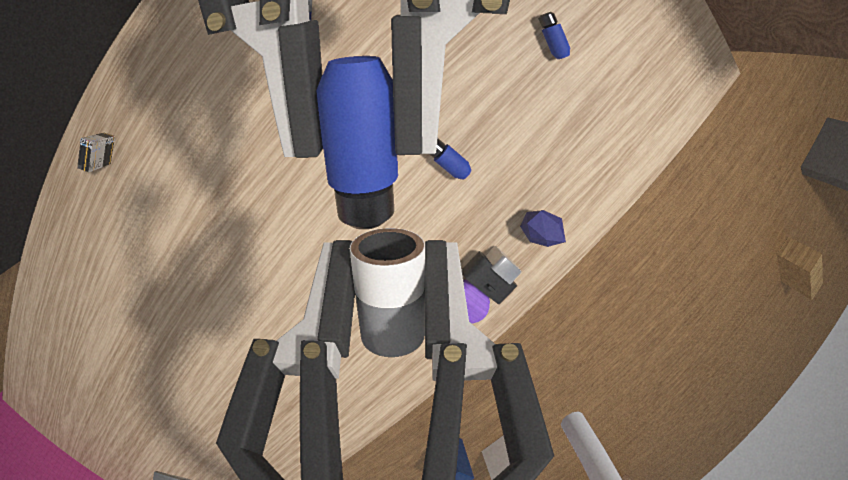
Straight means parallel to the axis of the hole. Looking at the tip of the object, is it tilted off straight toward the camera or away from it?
Away

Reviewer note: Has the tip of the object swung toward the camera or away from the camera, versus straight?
The tip has swung 6° away from the camera.

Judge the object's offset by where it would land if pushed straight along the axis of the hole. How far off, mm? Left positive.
5.7 mm

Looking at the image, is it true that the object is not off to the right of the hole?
Yes

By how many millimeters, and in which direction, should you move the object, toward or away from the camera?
3.3 mm toward the camera

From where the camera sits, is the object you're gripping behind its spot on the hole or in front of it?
Behind
